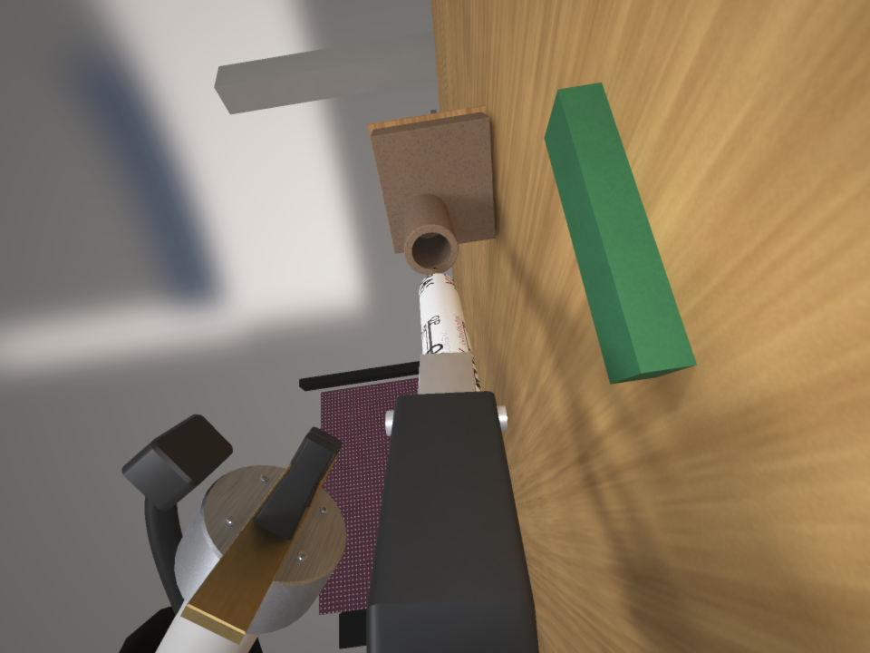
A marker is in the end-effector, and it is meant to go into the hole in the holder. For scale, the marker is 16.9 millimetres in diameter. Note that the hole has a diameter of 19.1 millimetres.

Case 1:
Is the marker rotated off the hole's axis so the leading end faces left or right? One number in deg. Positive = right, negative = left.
0.1
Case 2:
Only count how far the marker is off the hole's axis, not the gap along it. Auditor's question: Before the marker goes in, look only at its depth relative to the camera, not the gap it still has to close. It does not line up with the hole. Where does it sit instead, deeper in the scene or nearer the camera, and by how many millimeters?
Deeper in the scene, 10 mm
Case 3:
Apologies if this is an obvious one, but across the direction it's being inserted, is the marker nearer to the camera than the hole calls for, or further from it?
further
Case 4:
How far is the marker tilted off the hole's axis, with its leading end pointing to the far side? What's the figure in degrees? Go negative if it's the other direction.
2.7
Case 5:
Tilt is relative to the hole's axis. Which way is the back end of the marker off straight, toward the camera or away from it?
Toward the camera, by 2.7°.
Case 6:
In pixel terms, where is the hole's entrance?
(431, 251)
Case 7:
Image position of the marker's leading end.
(434, 268)
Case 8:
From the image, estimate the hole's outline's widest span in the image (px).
39 px
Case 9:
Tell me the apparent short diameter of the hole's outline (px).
36 px
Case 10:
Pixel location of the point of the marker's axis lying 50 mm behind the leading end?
(442, 321)
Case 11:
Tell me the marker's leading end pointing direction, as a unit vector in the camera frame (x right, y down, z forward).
[-0.06, -0.54, 0.84]
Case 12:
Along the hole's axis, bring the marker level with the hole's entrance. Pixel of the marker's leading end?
(434, 268)
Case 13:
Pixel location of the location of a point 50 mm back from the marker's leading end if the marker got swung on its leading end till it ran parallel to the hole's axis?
(443, 326)
